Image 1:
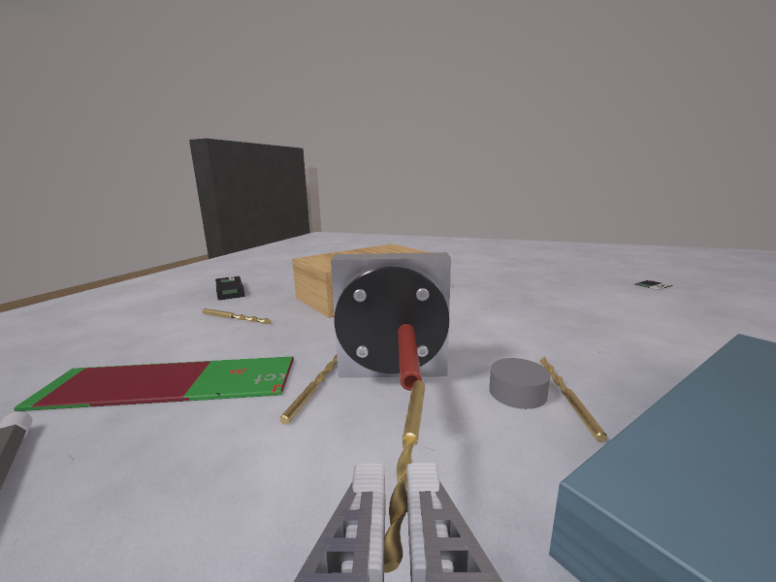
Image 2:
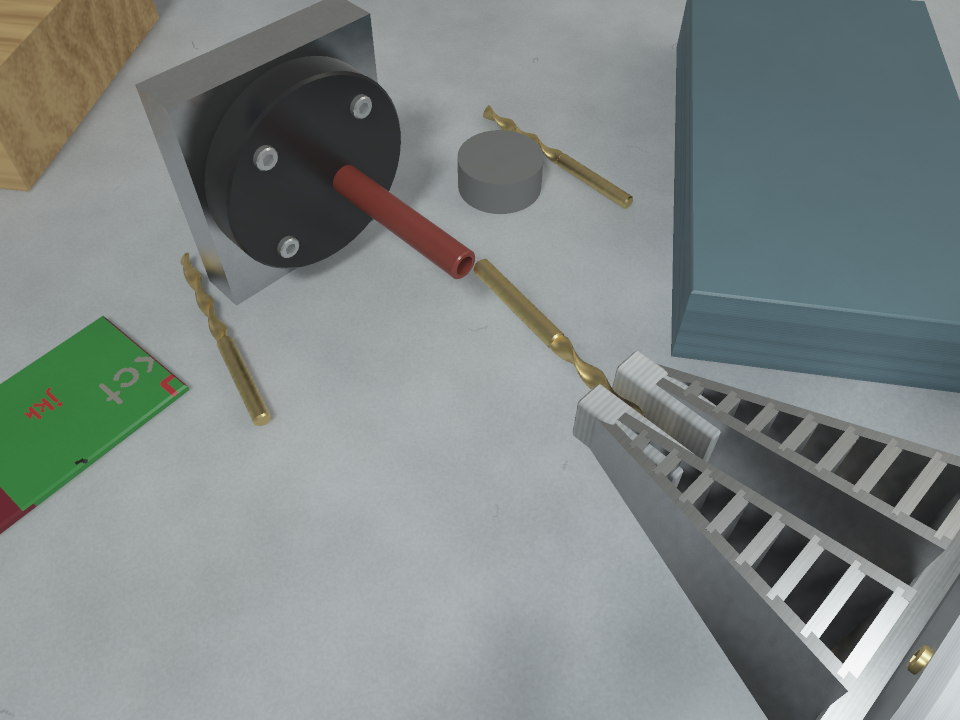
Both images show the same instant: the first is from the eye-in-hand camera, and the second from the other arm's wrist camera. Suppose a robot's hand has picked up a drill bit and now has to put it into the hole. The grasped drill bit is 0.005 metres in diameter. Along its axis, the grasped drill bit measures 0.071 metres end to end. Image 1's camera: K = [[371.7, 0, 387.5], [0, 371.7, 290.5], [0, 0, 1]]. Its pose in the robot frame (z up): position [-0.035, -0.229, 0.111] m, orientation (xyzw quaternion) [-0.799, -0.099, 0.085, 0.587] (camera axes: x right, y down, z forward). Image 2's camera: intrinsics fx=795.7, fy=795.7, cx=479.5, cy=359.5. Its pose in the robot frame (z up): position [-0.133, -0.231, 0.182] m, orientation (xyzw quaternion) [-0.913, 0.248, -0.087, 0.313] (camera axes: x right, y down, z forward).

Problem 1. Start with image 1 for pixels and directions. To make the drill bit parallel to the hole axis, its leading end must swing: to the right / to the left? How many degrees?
9 deg left
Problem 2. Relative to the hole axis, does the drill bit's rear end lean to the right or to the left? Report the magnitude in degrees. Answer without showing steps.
9 deg left
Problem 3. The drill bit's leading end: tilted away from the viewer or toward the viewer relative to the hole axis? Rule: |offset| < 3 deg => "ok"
ok
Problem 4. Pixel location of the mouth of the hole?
(411, 381)
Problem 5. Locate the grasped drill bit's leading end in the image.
(418, 385)
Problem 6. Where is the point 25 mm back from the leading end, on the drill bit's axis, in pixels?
(412, 426)
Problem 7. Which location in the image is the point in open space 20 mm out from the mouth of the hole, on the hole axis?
(414, 412)
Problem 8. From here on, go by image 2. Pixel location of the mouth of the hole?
(464, 265)
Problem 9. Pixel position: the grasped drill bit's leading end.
(479, 265)
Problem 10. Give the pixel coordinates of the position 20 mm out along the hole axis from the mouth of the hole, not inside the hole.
(520, 306)
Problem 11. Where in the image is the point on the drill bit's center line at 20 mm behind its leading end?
(527, 311)
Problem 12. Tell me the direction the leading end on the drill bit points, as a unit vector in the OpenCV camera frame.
[-0.59, -0.64, 0.50]
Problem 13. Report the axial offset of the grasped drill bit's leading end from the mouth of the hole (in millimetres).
2.8
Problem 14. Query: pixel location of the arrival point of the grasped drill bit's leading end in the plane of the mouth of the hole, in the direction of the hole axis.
(472, 260)
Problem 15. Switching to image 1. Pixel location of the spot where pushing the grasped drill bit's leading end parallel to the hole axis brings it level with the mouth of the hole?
(418, 381)
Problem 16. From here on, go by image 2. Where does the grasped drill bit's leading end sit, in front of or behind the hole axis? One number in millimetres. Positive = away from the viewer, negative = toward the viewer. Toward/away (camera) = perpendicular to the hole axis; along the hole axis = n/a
1.6
